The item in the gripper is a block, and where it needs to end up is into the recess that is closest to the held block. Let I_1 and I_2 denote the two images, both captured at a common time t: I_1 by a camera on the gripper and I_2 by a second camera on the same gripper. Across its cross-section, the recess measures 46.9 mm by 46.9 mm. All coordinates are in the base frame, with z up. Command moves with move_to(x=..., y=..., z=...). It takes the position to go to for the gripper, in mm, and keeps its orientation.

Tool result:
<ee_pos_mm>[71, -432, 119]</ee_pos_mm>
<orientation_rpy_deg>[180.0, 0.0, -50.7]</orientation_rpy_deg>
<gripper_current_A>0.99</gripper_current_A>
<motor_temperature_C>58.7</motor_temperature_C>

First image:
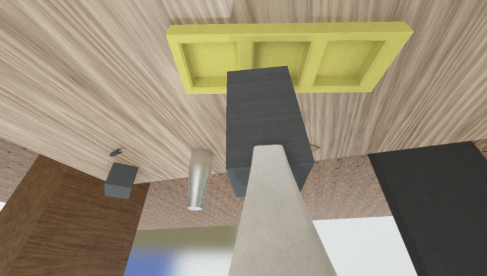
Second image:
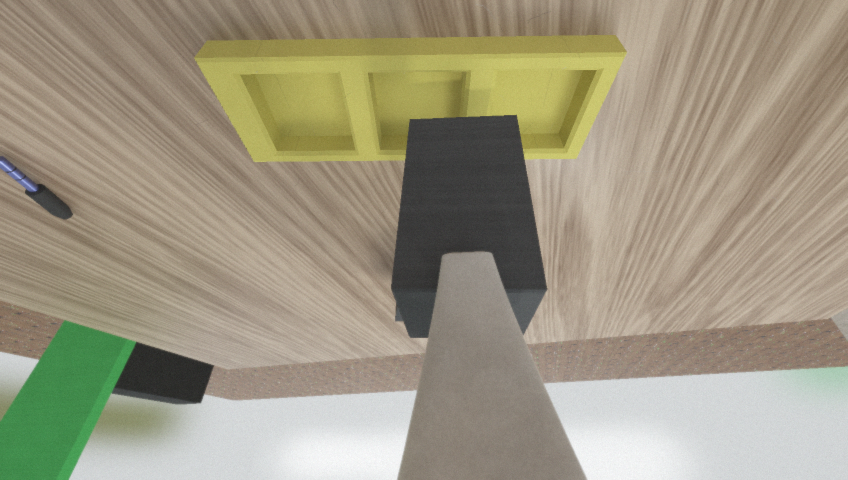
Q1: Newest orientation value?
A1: [180.0, 0.0, -50.7]
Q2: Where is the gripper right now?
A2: [71, -432, 119]
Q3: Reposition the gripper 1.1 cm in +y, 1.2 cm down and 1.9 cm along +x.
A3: move_to(x=90, y=-421, z=107)
